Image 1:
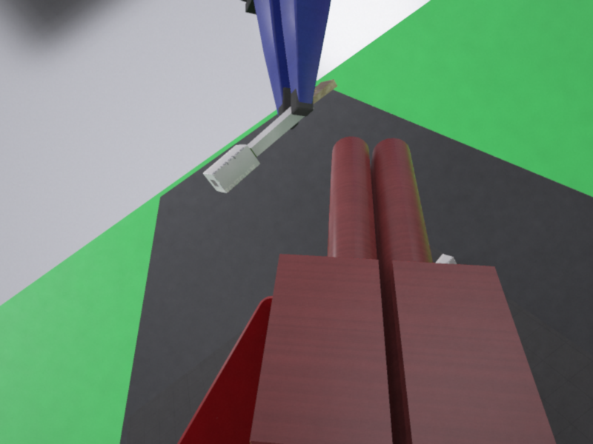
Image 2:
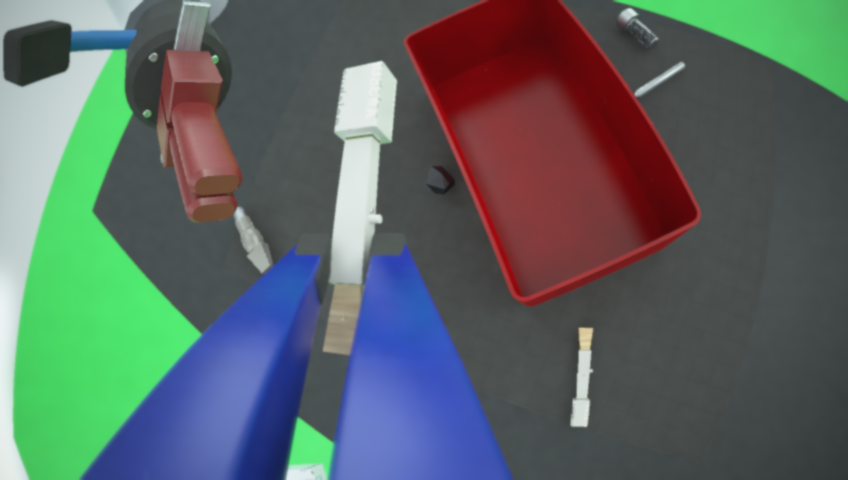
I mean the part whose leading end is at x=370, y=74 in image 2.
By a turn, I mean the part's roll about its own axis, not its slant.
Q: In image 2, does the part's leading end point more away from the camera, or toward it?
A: Away
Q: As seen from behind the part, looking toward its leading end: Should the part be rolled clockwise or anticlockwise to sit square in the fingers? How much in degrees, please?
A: Clockwise, 19°
